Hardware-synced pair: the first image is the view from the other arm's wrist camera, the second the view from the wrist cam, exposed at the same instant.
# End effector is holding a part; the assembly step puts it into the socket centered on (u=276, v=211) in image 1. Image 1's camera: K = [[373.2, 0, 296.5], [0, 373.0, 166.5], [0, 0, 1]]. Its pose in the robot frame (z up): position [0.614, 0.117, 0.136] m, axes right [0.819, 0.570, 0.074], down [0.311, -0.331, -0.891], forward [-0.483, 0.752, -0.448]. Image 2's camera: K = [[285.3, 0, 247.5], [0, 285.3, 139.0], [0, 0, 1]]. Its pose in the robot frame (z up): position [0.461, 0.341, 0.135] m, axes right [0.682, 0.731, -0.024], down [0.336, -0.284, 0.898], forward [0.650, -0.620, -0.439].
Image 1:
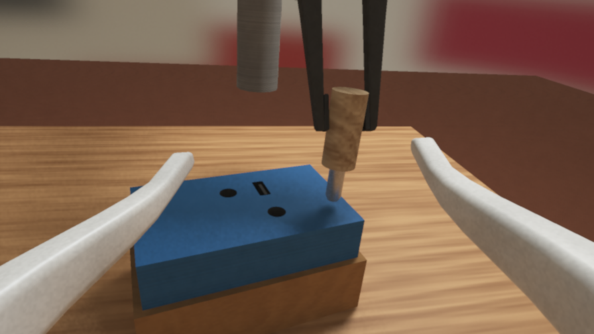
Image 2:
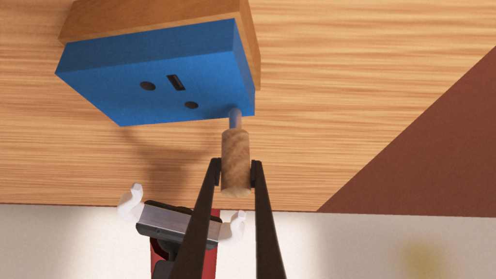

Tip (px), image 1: (332, 199)
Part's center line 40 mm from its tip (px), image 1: (347, 109)
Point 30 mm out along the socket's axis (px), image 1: (280, 146)
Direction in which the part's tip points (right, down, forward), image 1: [-0.11, 0.92, 0.37]
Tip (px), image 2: (235, 110)
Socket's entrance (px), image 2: (191, 105)
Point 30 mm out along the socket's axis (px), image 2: (185, 154)
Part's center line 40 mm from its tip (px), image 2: (235, 177)
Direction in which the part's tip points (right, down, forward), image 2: [-0.03, -0.86, 0.50]
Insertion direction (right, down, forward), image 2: [0.02, -0.90, 0.44]
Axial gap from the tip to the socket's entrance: 0.37 cm
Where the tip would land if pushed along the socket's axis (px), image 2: (235, 104)
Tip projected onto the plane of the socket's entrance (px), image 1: (331, 206)
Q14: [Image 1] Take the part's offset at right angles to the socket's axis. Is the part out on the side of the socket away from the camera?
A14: Yes
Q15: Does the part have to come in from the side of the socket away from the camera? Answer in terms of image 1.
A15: Yes
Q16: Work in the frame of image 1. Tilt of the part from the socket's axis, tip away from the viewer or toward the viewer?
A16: Toward
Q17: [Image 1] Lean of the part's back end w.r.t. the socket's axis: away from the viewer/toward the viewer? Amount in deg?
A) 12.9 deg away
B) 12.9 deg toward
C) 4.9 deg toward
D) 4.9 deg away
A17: D
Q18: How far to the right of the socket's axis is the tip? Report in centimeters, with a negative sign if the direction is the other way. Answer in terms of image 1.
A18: 2.33
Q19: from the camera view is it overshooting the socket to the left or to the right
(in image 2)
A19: to the right
